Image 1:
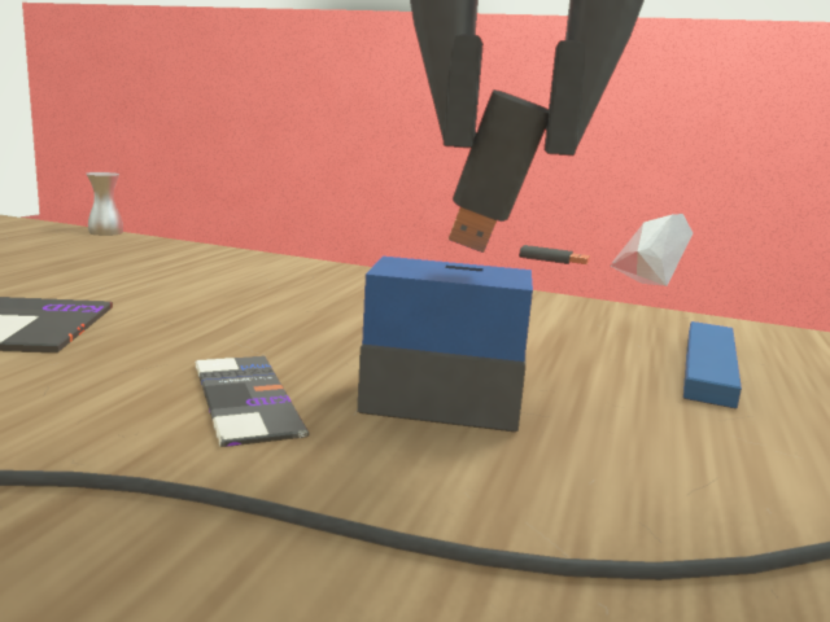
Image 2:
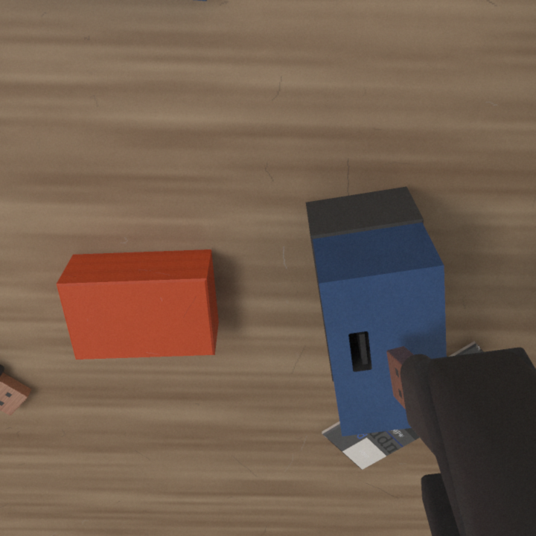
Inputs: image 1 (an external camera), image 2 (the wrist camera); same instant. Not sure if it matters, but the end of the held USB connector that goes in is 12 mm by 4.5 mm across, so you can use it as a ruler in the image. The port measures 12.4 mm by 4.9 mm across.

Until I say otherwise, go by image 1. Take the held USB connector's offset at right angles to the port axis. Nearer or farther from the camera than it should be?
nearer

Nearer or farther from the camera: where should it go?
farther

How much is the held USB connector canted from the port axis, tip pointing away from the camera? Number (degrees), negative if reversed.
14

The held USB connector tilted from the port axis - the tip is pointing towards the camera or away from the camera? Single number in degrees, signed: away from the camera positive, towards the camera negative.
14

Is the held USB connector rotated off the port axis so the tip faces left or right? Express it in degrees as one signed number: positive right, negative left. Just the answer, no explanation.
-15

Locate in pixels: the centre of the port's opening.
[464, 268]

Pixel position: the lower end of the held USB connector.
[466, 244]

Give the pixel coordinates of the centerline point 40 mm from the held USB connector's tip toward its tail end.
[513, 122]

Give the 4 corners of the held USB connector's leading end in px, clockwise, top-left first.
[449, 234], [485, 248], [483, 253], [447, 240]

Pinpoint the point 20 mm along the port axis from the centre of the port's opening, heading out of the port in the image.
[469, 207]

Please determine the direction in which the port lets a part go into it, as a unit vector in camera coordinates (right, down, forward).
[-0.07, 0.96, 0.28]

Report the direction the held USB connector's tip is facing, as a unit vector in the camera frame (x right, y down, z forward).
[-0.30, 0.82, 0.49]

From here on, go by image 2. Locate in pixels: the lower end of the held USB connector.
[398, 371]

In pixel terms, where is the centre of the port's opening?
[360, 352]

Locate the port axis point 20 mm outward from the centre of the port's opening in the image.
[372, 408]

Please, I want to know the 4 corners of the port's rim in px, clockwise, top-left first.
[348, 333], [368, 330], [372, 369], [353, 372]

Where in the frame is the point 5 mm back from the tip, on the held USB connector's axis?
[406, 379]

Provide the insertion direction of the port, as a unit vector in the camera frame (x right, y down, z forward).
[0.00, -0.51, 0.86]

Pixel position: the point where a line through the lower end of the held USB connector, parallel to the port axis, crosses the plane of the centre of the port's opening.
[391, 346]

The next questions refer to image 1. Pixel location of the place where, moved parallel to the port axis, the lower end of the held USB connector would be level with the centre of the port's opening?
[463, 273]

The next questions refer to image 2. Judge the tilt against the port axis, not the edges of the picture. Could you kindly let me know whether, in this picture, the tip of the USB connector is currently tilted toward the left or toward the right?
The tip is tilted toward the left.

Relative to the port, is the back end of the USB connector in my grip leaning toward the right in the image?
Yes
